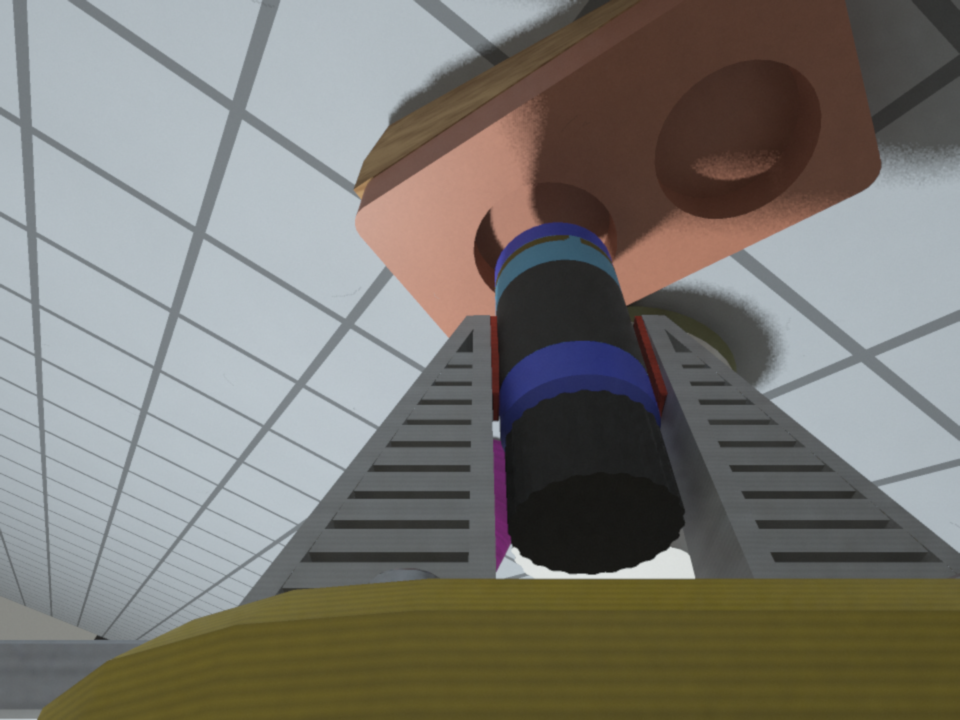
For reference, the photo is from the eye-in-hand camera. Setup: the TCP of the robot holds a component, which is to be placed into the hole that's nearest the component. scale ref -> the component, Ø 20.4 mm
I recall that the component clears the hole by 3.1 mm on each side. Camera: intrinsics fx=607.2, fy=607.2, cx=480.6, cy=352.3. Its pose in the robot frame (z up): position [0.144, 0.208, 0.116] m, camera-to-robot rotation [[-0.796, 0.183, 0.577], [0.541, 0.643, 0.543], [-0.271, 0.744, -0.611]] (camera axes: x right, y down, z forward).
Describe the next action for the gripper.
It's lined up and straight, so guide it straight in.
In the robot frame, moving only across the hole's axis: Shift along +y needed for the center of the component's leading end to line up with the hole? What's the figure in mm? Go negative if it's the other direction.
0
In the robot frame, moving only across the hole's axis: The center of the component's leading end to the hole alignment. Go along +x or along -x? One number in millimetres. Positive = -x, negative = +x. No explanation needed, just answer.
-1
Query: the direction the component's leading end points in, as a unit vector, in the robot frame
[0.32, 0.00, -0.95]
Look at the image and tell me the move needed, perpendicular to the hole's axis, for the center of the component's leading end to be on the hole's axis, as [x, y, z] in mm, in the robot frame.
[0.6, -0.3, 0.2]
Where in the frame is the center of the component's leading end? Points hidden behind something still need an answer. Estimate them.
(552, 269)
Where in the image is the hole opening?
(545, 249)
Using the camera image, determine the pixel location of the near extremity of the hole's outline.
(533, 184)
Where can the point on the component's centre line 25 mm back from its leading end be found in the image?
(567, 361)
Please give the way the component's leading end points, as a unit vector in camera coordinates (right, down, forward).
[0.00, -0.64, 0.77]
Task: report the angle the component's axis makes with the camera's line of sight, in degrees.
32.7
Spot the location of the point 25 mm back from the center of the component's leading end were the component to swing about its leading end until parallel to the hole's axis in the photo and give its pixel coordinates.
(568, 361)
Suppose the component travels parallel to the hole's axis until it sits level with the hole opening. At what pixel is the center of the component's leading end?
(548, 249)
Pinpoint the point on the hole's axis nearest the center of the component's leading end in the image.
(548, 269)
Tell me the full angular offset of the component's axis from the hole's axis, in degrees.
0.4
